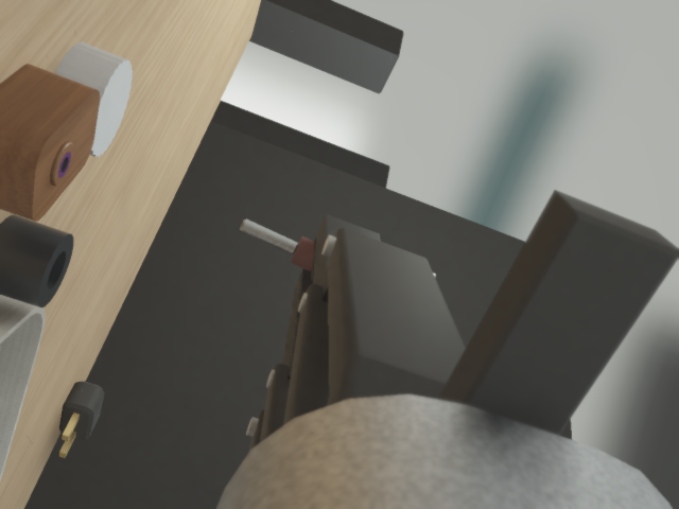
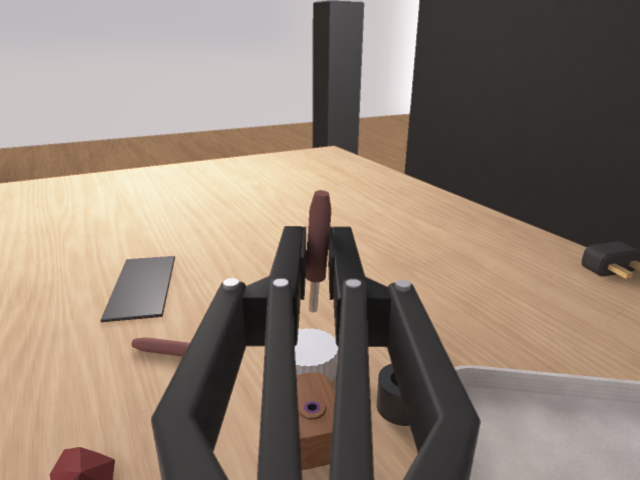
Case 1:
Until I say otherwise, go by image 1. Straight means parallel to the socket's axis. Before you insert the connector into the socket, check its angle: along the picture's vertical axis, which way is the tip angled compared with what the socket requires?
Up

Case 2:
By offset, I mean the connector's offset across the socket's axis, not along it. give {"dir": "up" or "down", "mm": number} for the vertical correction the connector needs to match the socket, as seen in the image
{"dir": "down", "mm": 1.2}

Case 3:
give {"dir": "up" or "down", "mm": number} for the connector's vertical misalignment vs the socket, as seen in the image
{"dir": "up", "mm": 1.2}

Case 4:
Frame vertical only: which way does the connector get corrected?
Toward the bottom

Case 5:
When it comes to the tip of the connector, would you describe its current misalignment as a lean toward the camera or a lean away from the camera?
Away

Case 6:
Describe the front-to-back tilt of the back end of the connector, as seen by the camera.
Leaning toward the camera

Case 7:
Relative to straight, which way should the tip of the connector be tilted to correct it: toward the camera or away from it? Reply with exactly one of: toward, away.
toward

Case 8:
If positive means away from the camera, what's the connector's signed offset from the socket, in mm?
+3.1 mm
